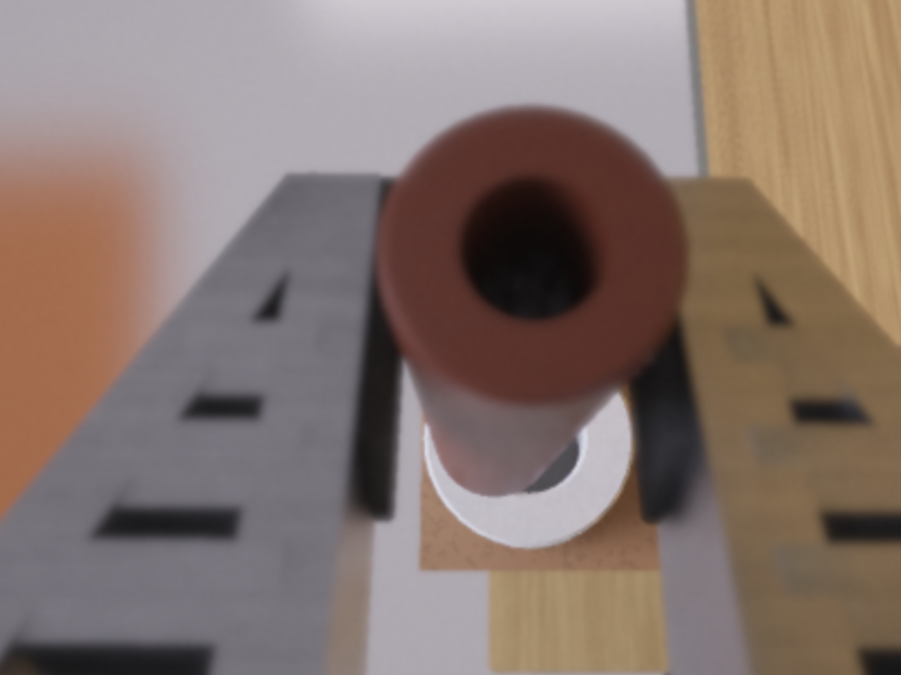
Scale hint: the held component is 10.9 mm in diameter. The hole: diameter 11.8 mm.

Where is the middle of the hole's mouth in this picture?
[528, 437]
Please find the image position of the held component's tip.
[494, 435]
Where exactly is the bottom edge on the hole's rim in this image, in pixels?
[529, 493]
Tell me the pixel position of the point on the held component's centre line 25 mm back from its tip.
[501, 399]
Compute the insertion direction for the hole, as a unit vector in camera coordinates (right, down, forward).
[0.04, 0.29, 0.96]
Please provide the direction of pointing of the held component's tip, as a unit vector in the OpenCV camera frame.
[-0.02, 0.29, 0.96]
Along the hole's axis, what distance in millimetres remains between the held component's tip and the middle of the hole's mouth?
Can't tell exactly from nearly end-on: probably 11 to 24 mm. A look from the side would settle it.
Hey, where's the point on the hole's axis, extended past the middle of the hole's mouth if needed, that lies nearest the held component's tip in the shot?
[527, 414]
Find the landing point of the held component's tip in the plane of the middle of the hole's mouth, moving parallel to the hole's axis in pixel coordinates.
[501, 455]
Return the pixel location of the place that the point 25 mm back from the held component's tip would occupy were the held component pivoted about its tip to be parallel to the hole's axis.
[481, 398]
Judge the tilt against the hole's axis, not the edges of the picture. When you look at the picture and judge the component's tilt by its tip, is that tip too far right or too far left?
The tip is too far left.
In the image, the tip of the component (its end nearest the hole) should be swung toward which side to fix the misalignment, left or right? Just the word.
right
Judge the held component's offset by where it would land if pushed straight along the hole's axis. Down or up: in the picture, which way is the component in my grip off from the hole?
down
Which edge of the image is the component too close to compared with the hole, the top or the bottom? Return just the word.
bottom
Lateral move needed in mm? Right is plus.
3.0 mm
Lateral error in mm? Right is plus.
-3.0 mm
